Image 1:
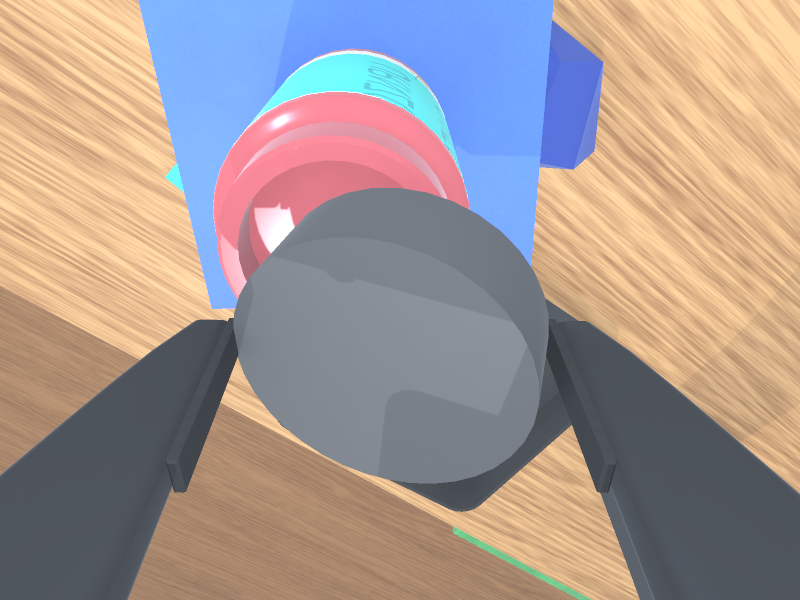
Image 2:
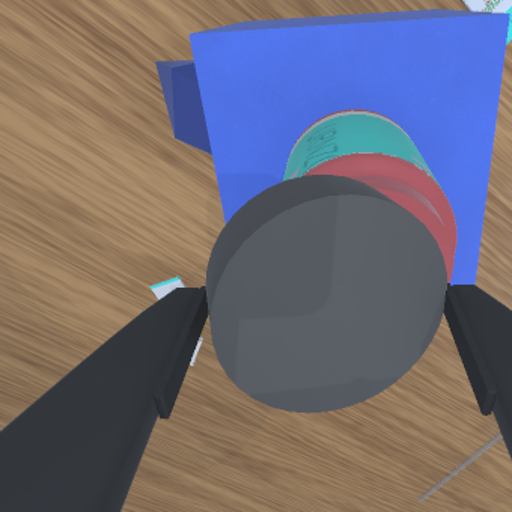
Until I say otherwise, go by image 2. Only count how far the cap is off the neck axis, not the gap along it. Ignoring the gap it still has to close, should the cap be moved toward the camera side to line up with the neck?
No
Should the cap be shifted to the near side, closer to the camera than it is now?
No
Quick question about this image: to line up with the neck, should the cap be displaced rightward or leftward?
It should be displaced rightward.
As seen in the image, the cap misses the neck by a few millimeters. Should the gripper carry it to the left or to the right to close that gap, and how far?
To the right, 12 mm
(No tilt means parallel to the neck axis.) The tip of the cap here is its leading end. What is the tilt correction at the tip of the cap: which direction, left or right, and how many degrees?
Right, 17°
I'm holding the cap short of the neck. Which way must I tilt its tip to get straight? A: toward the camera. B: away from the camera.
A
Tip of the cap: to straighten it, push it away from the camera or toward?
Toward
